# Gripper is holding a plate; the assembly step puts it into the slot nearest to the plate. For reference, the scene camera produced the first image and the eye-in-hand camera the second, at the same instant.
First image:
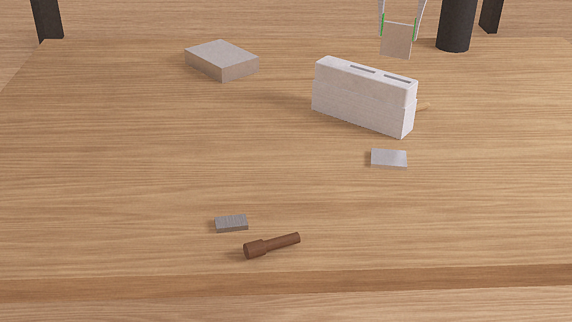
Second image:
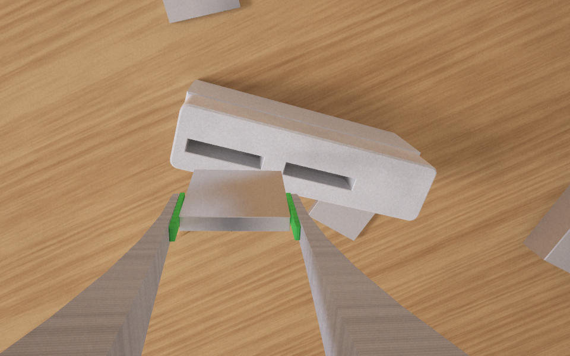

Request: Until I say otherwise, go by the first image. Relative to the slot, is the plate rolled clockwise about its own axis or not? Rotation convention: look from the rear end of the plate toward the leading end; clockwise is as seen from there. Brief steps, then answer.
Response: Across its leading end, its midline runs from [379, 54] to [409, 59]
Matched to the slot, that would run from [380, 53] to [407, 60]
So it's rolled about 13° anticlockwise
Answer: no

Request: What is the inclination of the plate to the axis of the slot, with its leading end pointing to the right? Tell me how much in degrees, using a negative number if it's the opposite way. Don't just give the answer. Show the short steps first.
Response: Leading end at [394, 56]
30 mm back along its center line: [398, 31]
If it were straight, that would be at [397, 31]
The difference has a component of 0.7 px to the right
At about 0.92 px/mm, that's 0.7 / 0.92 = 0.8 mm
Its rear end leans asin(0.8 / 30) = 2° that way, so its leading end points to the left
Answer: -2

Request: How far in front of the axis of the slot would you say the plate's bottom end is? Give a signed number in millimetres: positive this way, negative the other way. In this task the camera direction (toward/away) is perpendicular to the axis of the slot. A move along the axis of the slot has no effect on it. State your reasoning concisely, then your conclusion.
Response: The first image: leading end at [394, 56], slot at [396, 78]
The second image: leading end at [238, 175], slot at [225, 154]
Let g be the gap along the axis, d the offset away from the first image's camera, and s the offset to the right in the first image
s ≈ -5.7 mm
In the first image it looks 23.8 mm out along the axis: 0.92 g + 0.4 d = 23.8
In the second image it looks 7.9 mm out along the axis: 0.32 g + 0.91 d + 0.27 s = 7.9
Solving: g = 25.2 mm, d = 1.5 mm
Answer: -1.5
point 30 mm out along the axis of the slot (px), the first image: [399, 53]
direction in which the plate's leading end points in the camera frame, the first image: [-0.05, 0.85, 0.52]
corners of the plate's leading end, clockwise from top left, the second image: [194, 169], [281, 170], [280, 182], [194, 181]
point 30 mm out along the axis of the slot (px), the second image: [222, 179]
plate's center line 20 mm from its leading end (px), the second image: [236, 197]
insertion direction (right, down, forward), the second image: [-0.10, -0.37, 0.92]
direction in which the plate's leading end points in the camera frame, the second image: [-0.08, -0.39, 0.92]
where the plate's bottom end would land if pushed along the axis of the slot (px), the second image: [238, 155]
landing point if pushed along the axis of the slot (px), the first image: [391, 77]
